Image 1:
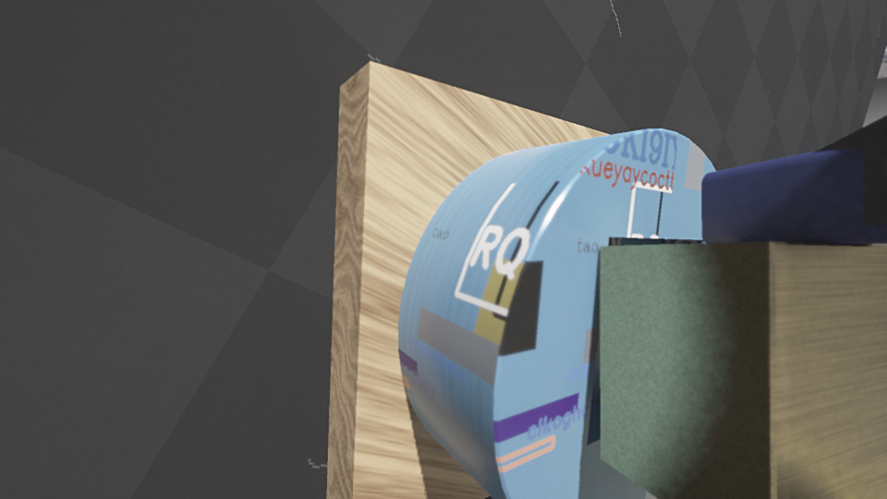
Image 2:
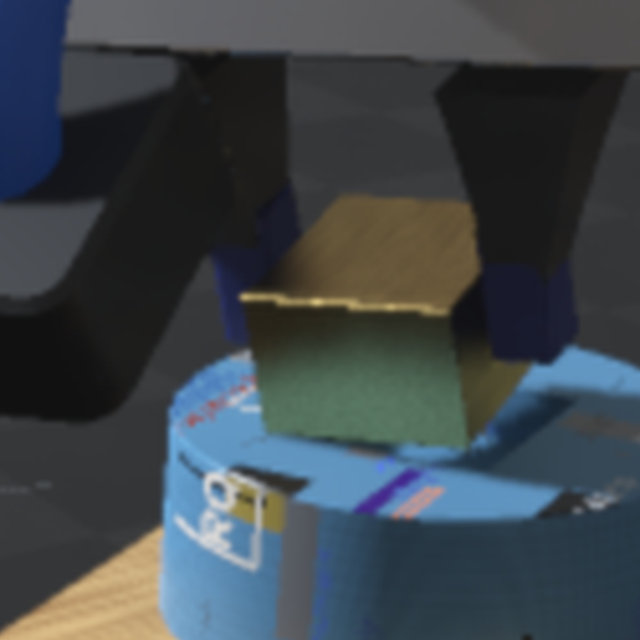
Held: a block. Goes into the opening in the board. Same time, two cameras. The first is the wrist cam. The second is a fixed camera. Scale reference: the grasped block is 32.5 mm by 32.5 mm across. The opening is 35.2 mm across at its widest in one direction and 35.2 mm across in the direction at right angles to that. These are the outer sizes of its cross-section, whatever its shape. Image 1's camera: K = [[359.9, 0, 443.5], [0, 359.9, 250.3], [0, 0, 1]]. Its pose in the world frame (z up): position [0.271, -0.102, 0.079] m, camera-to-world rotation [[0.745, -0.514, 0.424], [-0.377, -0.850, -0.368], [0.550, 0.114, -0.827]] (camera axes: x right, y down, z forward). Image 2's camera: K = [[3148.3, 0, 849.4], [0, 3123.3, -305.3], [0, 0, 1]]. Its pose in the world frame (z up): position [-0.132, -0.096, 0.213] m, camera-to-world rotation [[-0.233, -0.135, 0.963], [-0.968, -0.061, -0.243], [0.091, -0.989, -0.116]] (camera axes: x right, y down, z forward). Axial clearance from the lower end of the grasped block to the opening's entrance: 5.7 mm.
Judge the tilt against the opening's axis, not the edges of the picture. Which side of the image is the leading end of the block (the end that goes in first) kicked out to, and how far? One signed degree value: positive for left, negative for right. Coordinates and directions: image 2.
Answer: -11.6°

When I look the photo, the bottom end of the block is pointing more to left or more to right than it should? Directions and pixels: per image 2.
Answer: right

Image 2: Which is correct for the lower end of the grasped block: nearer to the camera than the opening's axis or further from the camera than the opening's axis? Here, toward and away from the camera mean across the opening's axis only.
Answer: nearer

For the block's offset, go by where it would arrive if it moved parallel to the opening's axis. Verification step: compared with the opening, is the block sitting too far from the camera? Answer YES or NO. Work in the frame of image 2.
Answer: NO

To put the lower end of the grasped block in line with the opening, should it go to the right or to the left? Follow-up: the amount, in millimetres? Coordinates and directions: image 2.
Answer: right, 2.0 mm

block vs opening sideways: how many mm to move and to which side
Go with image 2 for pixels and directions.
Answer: 2.0 mm, right

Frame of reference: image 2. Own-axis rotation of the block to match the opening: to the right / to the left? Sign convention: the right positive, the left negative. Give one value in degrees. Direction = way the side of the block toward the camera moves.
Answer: -0.2

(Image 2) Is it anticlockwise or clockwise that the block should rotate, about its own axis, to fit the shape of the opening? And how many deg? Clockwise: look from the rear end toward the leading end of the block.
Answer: clockwise, 0.2°

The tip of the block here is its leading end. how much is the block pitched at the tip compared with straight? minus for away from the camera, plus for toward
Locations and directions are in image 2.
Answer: -9.4°

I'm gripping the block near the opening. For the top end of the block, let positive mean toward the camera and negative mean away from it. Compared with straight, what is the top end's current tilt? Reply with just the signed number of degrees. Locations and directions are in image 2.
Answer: 9.4

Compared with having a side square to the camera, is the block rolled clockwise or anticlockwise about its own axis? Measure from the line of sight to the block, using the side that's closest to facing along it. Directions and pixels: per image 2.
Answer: clockwise
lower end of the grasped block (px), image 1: (673, 342)
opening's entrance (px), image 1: (652, 330)
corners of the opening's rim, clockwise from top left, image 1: (608, 236), (704, 239), (684, 398), (586, 445)
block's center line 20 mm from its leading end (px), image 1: (834, 381)
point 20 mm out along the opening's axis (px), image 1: (795, 372)
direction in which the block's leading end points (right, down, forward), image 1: [-0.35, 0.01, 0.94]
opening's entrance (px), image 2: (425, 413)
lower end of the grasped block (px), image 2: (413, 385)
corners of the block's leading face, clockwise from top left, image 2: (362, 324), (556, 338), (469, 451), (264, 434)
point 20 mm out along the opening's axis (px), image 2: (435, 284)
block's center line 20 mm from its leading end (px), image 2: (395, 265)
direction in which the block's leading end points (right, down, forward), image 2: [0.09, 0.95, 0.29]
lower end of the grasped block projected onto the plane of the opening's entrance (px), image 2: (410, 422)
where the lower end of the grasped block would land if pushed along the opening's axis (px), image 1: (640, 332)

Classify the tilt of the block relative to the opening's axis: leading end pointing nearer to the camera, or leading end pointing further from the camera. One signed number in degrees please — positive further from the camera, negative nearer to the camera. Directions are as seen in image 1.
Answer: +14.6

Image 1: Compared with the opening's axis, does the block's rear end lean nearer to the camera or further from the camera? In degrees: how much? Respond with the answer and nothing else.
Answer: nearer, 14.6°
